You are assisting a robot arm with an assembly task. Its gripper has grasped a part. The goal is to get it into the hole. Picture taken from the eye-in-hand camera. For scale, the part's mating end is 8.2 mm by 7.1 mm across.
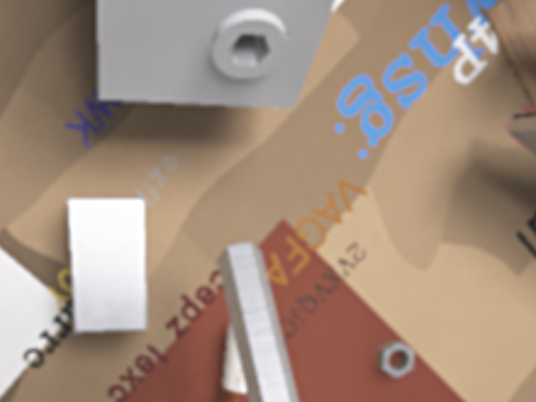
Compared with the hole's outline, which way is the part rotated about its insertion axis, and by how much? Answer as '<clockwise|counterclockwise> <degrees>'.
counterclockwise 10

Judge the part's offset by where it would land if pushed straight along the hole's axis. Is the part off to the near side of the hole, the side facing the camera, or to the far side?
far

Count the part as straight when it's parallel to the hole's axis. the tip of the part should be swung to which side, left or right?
right

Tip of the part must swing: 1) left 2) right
2

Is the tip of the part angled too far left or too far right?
Too far left

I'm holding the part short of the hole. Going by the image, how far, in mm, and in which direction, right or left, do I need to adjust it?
5.4 mm, right

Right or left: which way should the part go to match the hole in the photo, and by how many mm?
Right, 5.4 mm

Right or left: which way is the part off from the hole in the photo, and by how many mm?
Left, 5.4 mm
